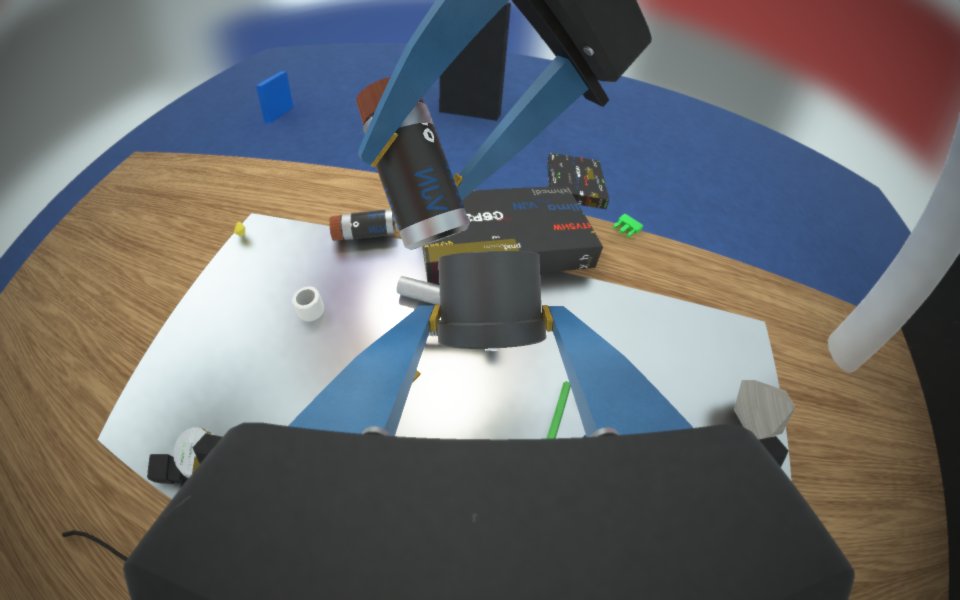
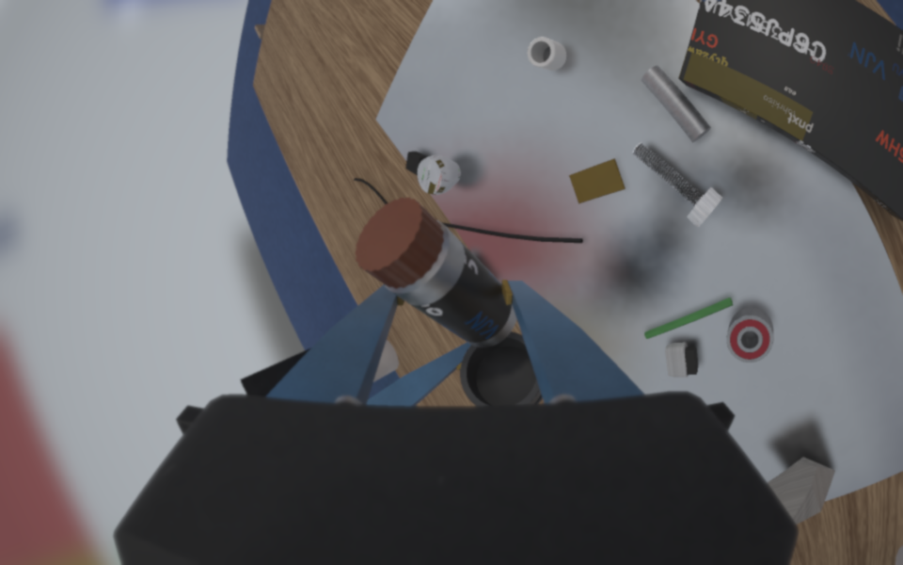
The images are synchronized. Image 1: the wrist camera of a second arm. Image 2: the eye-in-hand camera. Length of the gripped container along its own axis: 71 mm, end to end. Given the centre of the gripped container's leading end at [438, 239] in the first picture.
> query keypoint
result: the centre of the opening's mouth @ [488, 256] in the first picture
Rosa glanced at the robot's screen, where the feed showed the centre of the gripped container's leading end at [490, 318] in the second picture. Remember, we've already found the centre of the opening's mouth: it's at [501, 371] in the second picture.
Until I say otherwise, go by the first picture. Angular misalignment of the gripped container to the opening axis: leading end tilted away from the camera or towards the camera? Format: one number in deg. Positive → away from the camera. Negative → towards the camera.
+8
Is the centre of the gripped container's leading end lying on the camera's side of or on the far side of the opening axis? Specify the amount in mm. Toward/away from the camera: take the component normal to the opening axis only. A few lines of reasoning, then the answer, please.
Leading end at [438, 239], opening at [488, 256]
Gap along the axis ≈ 8.9 mm
Pushed straight in, it lands at [439, 260]
Its miss has a component of 2.7 px away from the camera
Scale that way ≈ 0.22 px/mm
Offset = 2.7 / 0.22 = 12.3 mm
So: 12.3 mm to the far side
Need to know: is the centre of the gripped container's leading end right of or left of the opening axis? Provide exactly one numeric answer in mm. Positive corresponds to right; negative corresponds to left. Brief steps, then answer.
Leading end at [438, 239], opening at [488, 256]
Gap along the axis ≈ 8.9 mm
Pushed straight in, it lands at [439, 260]
Its miss has a component of 49.5 px left
Scale that way ≈ 2.49 px/mm
Offset = 49.5 / 2.49 = 19.9 mm
So: -19.9
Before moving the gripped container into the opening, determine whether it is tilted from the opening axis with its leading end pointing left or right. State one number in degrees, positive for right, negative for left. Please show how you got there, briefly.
Leading end at [438, 239]
50 mm back along its center line: [400, 131]
If it were straight, that would be at [436, 129]
The difference has a component of 34.6 px left
At about 2.29 px/mm, that's 34.6 / 2.29 = 15.1 mm
Its rear end leans asin(15.1 / 50) = 18° that way, so its leading end points right
So: +18
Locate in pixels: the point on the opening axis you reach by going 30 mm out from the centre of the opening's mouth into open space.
[485, 181]
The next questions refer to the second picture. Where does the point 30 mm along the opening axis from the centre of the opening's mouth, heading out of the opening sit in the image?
[490, 361]
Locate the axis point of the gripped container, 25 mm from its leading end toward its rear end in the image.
[461, 294]
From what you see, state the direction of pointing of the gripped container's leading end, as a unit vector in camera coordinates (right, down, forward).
[0.53, 0.45, 0.72]
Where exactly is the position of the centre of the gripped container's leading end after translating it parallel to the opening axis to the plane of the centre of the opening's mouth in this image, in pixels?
[493, 323]
